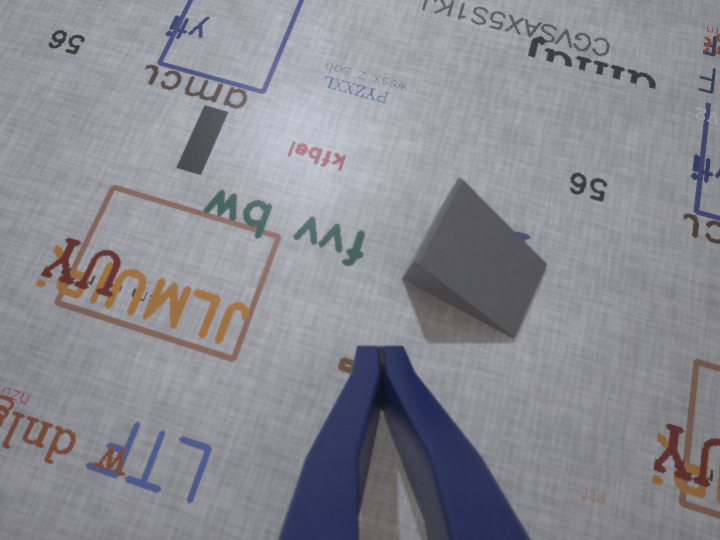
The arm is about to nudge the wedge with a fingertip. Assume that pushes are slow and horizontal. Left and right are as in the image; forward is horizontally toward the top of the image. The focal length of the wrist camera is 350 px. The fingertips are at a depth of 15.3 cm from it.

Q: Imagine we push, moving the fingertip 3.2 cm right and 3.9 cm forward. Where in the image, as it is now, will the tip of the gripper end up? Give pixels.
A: [447, 281]

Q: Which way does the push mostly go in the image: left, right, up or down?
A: up

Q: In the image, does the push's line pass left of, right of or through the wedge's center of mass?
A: Through it

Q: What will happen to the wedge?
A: It slides along with almost no turn.
